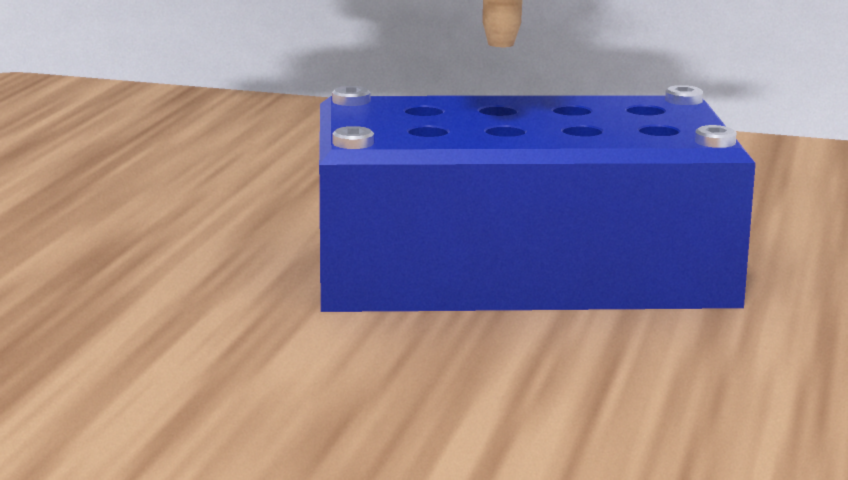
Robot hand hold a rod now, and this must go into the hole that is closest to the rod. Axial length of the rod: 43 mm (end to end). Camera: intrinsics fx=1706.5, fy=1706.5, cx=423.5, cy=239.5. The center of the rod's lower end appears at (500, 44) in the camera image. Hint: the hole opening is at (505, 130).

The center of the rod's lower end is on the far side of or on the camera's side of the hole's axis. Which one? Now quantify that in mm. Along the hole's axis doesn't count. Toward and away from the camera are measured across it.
Camera's side, 0.6 mm
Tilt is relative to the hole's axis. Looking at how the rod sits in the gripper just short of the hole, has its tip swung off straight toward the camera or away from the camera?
Its tip has swung 3° toward the camera.
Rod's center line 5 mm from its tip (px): (502, 14)
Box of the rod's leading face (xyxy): [488, 42, 513, 47]
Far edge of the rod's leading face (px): (500, 42)
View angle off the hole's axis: 74°
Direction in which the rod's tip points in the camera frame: [-0.03, 0.96, 0.29]
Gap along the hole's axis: 14.6 mm
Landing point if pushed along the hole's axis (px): (498, 131)
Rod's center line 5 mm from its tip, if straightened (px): (501, 14)
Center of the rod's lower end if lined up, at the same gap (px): (507, 44)
